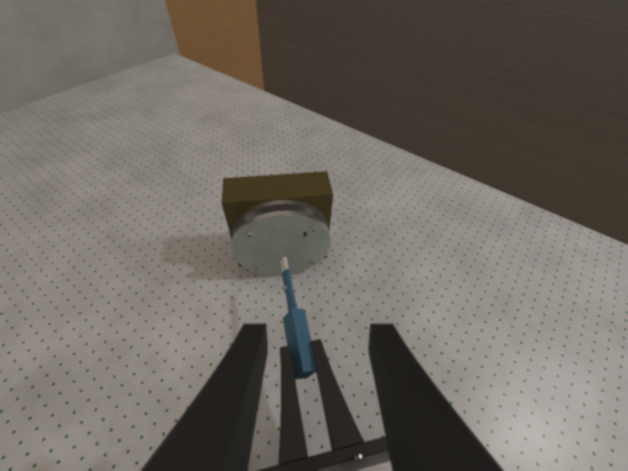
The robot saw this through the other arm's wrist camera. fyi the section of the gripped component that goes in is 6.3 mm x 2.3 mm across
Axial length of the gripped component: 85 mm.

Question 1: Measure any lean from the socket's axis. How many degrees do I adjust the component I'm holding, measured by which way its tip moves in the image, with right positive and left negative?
4°
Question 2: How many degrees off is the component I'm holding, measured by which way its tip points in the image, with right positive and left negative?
-4°
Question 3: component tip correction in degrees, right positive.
4
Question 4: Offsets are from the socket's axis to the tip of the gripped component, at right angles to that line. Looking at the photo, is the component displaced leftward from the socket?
Yes
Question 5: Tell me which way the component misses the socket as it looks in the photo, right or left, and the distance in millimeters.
Left, 19.7 millimeters
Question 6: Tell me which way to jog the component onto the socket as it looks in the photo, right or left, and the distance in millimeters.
Right, 19.7 millimeters
